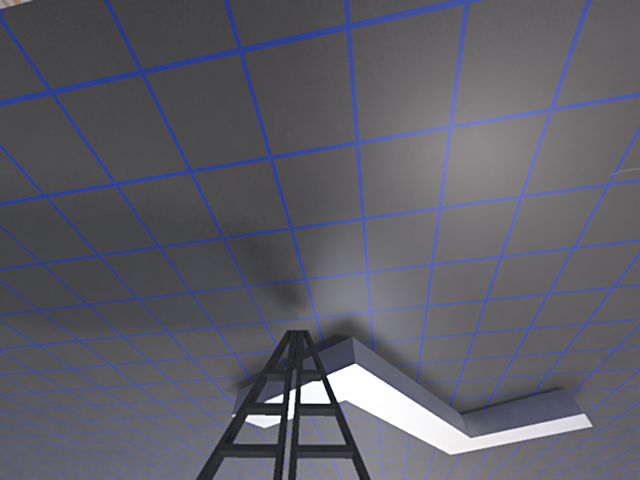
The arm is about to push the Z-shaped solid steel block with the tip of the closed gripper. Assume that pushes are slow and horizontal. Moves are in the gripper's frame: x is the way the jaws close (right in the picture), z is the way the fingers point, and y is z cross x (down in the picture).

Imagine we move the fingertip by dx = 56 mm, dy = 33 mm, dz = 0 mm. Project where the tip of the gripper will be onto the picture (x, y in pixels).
(410, 371)

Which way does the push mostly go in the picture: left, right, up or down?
right

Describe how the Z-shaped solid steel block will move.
It slides, and turns clockwise by about 10° (seen from above).
